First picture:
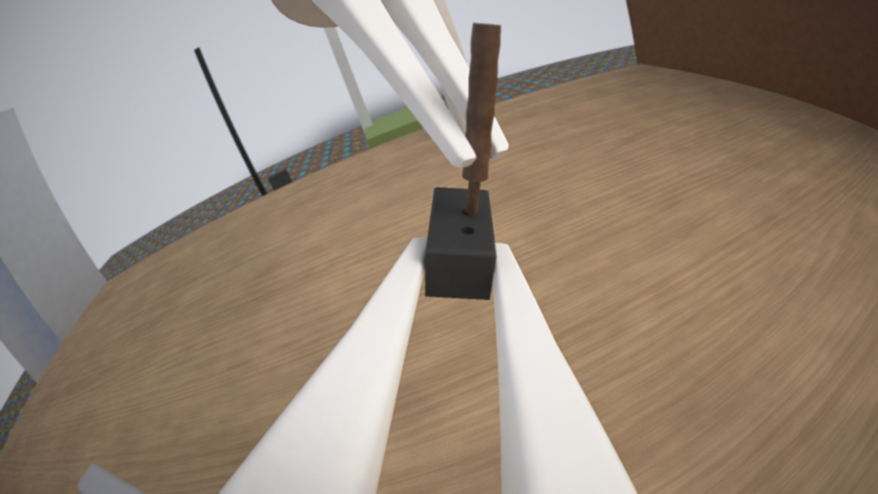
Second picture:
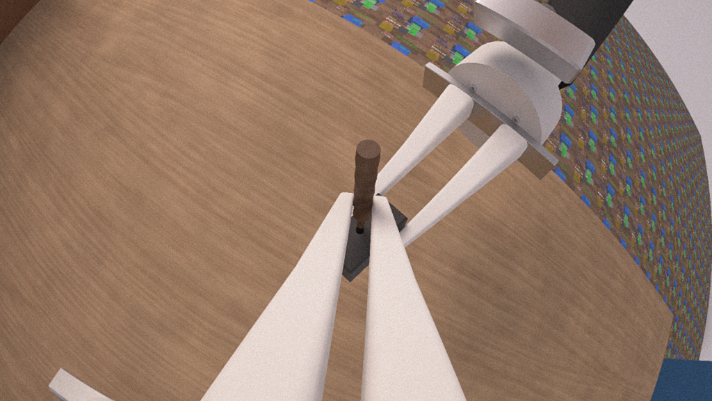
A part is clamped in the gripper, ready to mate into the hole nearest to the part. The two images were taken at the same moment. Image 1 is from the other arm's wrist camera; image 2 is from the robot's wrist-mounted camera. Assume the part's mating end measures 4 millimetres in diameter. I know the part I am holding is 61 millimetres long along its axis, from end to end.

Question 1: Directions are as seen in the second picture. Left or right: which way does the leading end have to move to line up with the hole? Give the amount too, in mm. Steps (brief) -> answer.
Leading end at [360, 225], hole at [360, 229]
Gap along the axis ≈ 1.1 mm
Pushed straight in, it lands at [360, 225]
Its miss has a component of 0.2 px right
Scale that way ≈ 2.0 px/mm
Offset = 0.2 / 2.0 = 0.1 mm
=> 0.1 mm left
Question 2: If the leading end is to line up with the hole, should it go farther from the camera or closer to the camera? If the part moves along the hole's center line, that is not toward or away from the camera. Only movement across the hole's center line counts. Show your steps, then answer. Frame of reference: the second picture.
The second picture: leading end at [360, 225], hole at [360, 229]
The first picture: leading end at [471, 212], hole at [467, 212]
Let g be the gap along the axis, d the offset away from the second picture's camera, and s the offset to the right in the second picture
s ≈ 0.1 mm
In the second picture it looks 2.5 mm out along the axis: 0.38 g + 0.92 d = 2.5
In the first picture it looks 0.1 mm out along the axis: 0.86 g - 0.37 d - 0.34 s = 0.1
Solving: g = 1.1 mm, d = 2.3 mm
=> closer
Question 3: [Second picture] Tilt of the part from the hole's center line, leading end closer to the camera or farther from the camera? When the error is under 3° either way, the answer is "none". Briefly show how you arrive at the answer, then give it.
Leading end at [360, 225]
50 mm back along its center line: [366, 168]
If it were straight, that would be at [366, 168]
The difference has a component of 0.4 px farther from the camera
At about 2.33 px/mm, that's 0.4 / 2.33 = 0.2 mm
Its rear end leans asin(0.2 / 50) = 0° that way
=> none
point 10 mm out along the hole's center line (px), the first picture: [469, 186]
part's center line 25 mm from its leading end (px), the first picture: [477, 143]
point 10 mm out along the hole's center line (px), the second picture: [360, 221]
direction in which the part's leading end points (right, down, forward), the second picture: [-0.03, 0.47, 0.88]
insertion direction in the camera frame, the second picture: [-0.03, 0.47, 0.88]
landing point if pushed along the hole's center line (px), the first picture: [471, 215]
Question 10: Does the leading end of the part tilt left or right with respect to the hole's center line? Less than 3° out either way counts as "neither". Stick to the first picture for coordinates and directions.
neither
